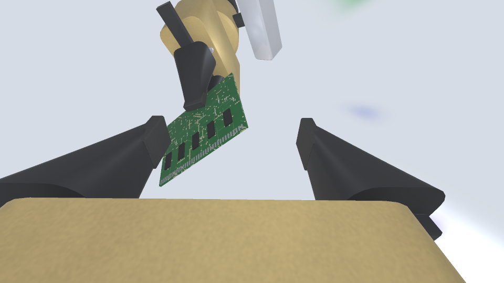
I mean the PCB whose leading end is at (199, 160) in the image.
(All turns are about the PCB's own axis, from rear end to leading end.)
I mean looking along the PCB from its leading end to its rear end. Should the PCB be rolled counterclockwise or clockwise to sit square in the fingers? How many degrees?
clockwise, 16°
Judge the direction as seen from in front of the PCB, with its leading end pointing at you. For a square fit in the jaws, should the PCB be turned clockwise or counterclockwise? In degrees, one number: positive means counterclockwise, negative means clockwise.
-16
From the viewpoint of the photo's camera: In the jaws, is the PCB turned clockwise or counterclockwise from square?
counterclockwise
